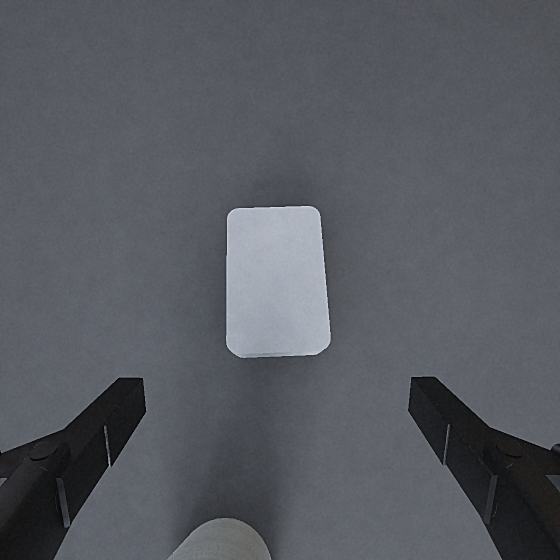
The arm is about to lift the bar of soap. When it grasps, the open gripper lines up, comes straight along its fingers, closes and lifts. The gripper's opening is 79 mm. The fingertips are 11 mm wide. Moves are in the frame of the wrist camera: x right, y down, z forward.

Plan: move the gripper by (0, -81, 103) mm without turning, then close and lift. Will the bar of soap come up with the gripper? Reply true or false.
false

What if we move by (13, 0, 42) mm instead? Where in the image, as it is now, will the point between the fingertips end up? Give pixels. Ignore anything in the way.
(309, 360)

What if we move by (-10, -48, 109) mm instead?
(262, 258)
